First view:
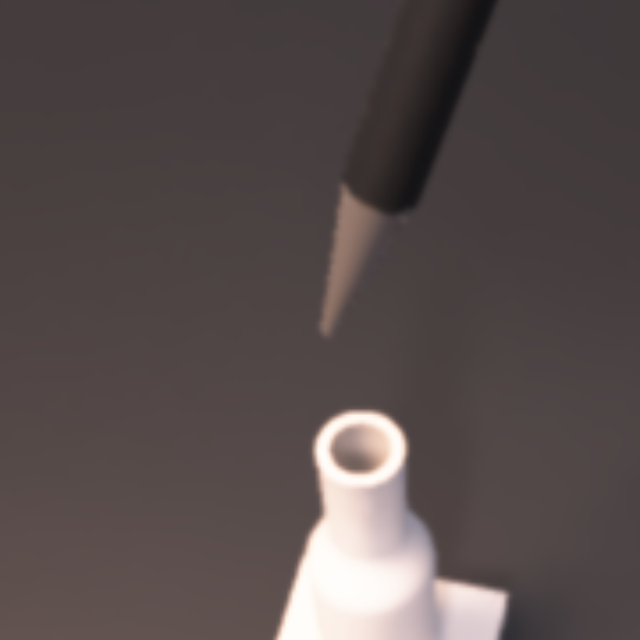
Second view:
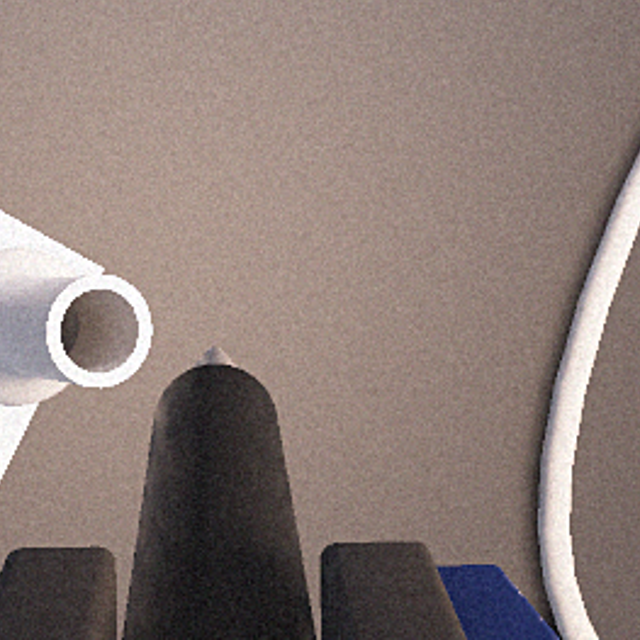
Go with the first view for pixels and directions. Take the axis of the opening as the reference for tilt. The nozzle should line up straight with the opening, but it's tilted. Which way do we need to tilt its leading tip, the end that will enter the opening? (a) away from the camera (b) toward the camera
a
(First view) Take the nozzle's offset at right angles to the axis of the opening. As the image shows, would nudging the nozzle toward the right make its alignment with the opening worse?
No
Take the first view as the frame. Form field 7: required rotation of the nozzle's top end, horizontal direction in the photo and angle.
Left, 22°
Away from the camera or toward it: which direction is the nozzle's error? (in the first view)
Away from the camera.
